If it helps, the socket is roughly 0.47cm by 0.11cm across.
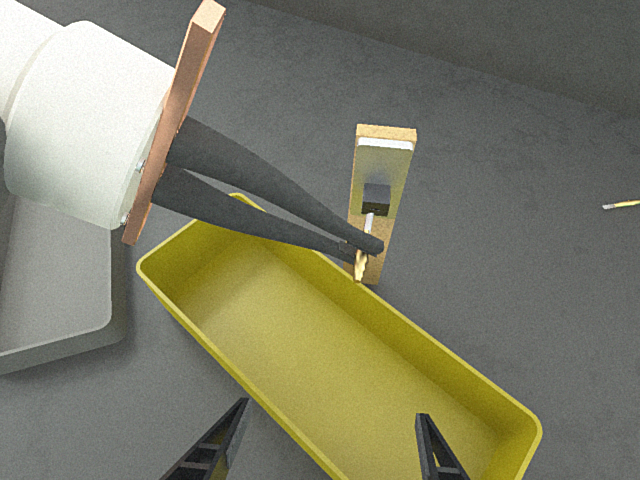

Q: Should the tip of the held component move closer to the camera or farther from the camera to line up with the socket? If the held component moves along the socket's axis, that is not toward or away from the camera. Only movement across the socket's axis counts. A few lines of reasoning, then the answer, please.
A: Tip at [369, 213], socket at [375, 209]
Gap along the axis ≈ 8.0 mm
Pushed straight in, it lands at [370, 201]
Its miss has a component of 7.3 px closer to the camera
Scale that way ≈ 1.22 px/mm
Offset = 7.3 / 1.22 = 6.0 mm
Final answer: farther
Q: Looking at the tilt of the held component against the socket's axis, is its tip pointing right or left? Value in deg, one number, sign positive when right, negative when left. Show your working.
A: Tip at [369, 213]
30 mm back along its center line: [361, 259]
If it were straight, that would be at [366, 263]
The difference has a component of 5.3 px left
At about 2.16 px/mm, that's 5.3 / 2.16 = 2.5 mm
Its back end leans asin(2.5 / 30) = 5° that way, so its tip points right
Final answer: 5
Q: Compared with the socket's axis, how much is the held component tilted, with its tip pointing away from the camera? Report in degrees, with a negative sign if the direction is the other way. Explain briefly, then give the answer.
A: If it were straight, the held component would be seen about 51° from end-on
It's seen about 46° from end-on
Its back end leans 51 - 46 = 5° closer to the camera, so its tip points farther from the camera
Final answer: 5
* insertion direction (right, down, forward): [0.12, -0.82, 0.56]
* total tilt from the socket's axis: 7°
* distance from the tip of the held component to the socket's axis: 6.5 mm
